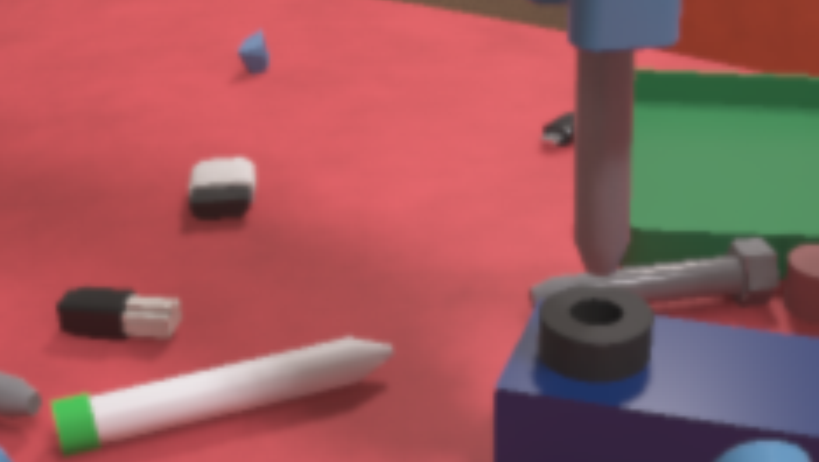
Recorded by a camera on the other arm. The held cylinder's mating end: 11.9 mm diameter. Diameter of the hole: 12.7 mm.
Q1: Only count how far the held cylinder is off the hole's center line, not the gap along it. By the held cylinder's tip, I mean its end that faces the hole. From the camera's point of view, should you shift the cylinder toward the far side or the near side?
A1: The far side
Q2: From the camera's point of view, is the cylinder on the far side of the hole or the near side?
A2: The near side
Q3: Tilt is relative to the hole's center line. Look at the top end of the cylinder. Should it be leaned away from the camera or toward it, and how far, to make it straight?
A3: Toward the camera, 4 degrees
